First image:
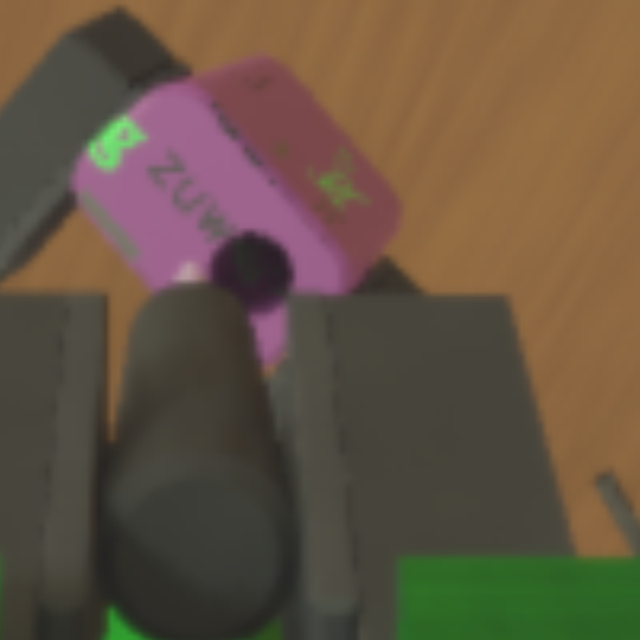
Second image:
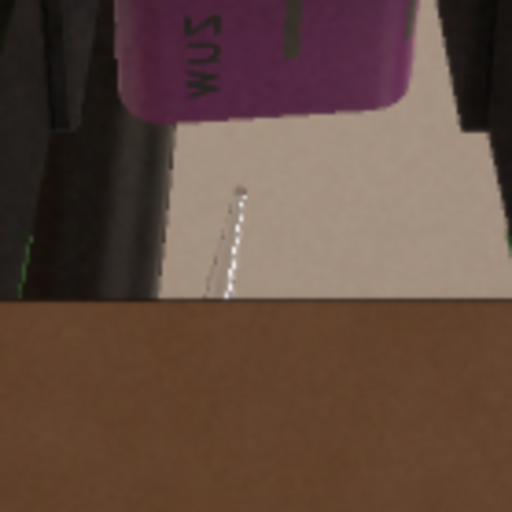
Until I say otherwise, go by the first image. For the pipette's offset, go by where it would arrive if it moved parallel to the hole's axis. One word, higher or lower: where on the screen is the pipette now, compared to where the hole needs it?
higher

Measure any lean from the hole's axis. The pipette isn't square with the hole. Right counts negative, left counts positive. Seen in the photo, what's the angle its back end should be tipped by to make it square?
10°

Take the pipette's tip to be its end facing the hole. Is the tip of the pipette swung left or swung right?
It's swung left.

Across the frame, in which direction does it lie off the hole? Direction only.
left

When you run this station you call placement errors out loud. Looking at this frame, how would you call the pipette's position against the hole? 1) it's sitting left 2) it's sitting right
1

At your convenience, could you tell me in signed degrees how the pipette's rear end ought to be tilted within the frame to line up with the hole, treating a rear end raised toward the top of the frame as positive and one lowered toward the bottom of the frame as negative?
-2°

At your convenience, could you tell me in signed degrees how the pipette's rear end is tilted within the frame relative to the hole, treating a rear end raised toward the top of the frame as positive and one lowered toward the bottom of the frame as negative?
+2°
